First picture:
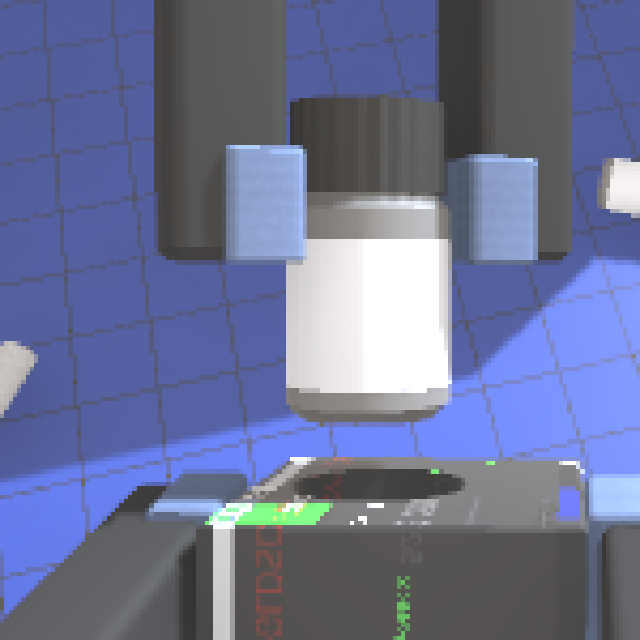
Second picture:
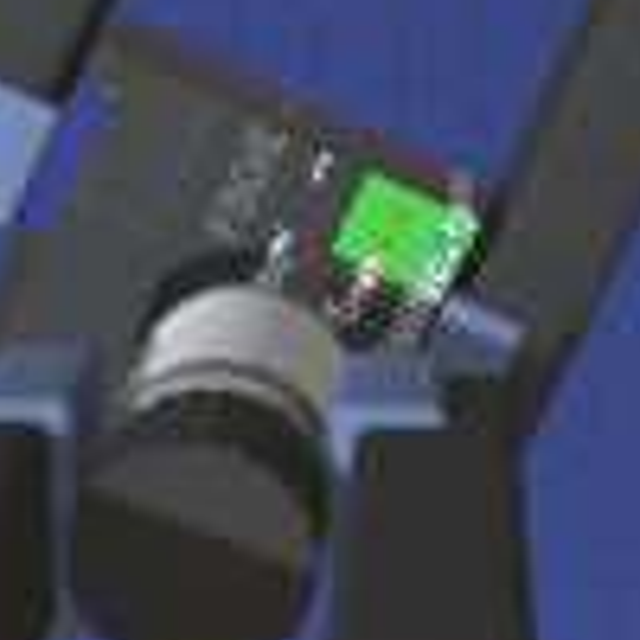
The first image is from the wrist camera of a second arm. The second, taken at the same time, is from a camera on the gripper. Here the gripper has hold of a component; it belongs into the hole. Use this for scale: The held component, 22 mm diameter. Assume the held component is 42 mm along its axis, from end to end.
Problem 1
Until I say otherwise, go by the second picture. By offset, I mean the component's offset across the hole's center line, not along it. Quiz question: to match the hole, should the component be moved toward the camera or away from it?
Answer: Away from it
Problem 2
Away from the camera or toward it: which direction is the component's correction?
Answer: Away from the camera.
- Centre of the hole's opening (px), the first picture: (380, 484)
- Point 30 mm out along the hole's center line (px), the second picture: (203, 464)
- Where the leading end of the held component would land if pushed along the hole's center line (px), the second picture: (258, 346)
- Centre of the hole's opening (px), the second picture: (241, 353)
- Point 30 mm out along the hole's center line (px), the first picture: (380, 265)
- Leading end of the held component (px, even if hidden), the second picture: (248, 378)
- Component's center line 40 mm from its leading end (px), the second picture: (193, 552)
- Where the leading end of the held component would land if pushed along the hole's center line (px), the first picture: (368, 486)
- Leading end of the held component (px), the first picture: (368, 416)
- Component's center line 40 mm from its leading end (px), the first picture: (368, 119)
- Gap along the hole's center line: 9.6 mm
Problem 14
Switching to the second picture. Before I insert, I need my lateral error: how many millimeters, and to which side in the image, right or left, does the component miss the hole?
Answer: 1.6 mm, right
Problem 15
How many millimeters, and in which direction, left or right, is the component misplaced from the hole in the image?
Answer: 1.6 mm, right
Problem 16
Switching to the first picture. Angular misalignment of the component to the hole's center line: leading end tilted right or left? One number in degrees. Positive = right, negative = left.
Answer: 0.0
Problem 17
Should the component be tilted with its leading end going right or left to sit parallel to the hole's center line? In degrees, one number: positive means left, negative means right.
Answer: 0.0
